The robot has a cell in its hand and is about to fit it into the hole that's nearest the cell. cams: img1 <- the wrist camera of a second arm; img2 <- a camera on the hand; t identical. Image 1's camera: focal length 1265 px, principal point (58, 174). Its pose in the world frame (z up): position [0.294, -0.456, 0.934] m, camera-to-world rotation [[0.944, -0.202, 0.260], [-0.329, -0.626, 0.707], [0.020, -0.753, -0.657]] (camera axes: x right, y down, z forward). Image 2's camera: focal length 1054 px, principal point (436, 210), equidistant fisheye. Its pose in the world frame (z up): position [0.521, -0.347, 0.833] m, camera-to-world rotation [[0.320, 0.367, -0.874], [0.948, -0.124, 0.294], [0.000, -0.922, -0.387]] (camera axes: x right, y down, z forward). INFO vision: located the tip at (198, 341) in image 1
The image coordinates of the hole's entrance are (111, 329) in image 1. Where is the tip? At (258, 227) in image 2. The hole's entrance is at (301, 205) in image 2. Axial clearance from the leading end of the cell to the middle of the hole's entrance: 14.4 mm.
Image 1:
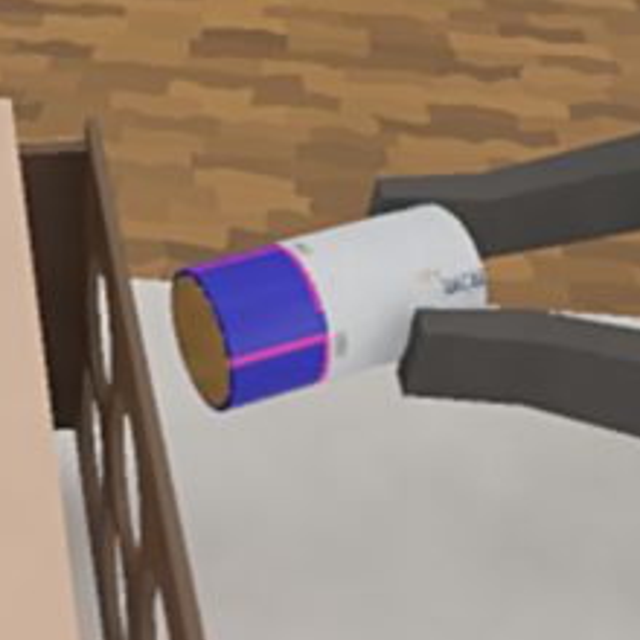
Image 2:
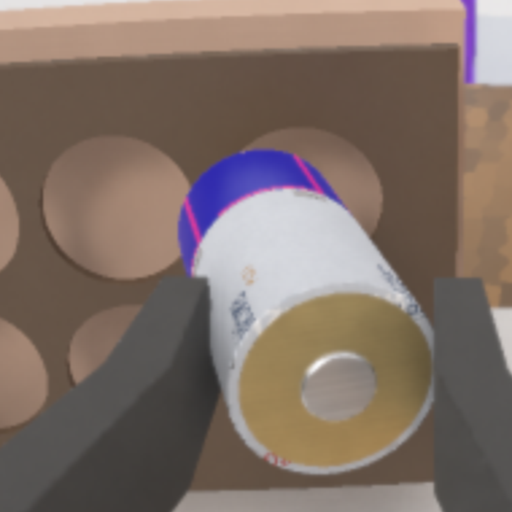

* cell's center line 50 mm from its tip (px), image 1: (444, 272)
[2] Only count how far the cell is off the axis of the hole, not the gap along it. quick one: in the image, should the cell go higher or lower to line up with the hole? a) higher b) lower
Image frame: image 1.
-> a
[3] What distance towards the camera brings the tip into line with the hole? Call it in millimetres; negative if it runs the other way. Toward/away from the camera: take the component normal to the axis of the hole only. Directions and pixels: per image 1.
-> -6
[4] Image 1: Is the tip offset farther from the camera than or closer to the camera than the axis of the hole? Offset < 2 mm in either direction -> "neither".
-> closer
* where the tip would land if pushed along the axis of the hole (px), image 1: (116, 346)
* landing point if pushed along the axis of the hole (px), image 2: (263, 193)
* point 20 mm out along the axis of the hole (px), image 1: (221, 322)
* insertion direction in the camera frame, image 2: [-0.10, -0.39, 0.92]
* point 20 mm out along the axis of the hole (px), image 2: (298, 254)
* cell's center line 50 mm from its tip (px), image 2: (337, 383)
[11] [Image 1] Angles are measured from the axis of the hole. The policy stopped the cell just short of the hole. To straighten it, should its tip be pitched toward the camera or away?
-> Its tip should be pitched away from the camera.
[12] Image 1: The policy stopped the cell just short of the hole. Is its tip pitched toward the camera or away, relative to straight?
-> Its tip is pitched toward the camera.
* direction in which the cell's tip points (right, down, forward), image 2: [-0.33, -0.35, 0.88]
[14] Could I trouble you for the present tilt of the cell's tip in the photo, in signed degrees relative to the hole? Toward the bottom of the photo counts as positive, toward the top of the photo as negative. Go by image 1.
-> +11°
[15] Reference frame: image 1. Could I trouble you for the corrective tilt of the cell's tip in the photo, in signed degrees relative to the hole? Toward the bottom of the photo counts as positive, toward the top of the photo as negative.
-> -11°
